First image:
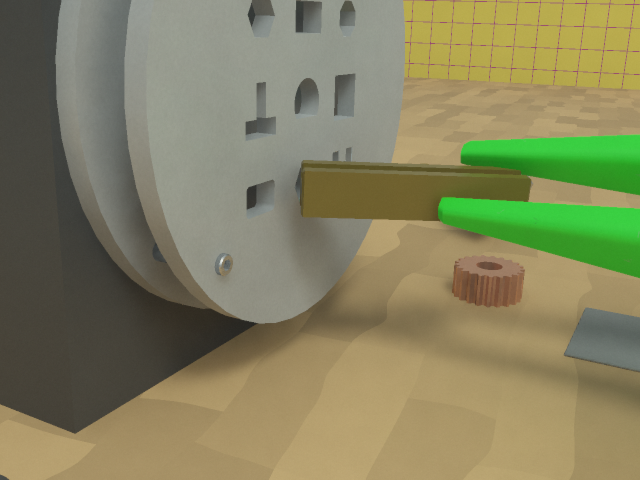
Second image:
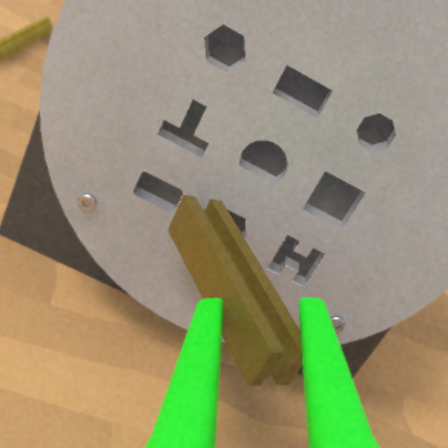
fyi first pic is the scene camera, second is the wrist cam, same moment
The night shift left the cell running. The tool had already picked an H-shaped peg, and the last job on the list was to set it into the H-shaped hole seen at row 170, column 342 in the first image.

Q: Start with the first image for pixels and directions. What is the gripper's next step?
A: Tilt the H-shaped peg's tail end 6.2° down in the image and 31.8° toward the camera, pivoting on its leading end. Turn it 2.3° clockwise, as seen from its tail end. Shift the H-shaped peg 6.0 mm up in the image and 30.2 mm away from the camera. Then slide it straight in.

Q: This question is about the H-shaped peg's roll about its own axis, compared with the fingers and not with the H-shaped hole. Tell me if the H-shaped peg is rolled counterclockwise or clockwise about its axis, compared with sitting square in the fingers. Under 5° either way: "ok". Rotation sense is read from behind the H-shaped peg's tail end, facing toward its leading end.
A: clockwise
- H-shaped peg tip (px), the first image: (301, 187)
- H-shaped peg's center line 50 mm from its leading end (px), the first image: (502, 194)
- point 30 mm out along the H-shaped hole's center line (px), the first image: (443, 184)
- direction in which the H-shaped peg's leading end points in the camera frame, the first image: [-1.00, -0.03, -0.08]
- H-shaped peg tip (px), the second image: (194, 214)
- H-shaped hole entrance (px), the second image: (296, 261)
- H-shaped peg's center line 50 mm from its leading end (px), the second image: (271, 352)
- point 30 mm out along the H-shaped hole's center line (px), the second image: (290, 320)
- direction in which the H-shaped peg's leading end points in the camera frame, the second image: [-0.40, -0.71, 0.58]
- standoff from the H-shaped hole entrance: 4.6 mm
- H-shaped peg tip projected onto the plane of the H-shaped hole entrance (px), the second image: (196, 207)
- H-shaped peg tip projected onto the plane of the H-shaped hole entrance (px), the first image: (284, 185)
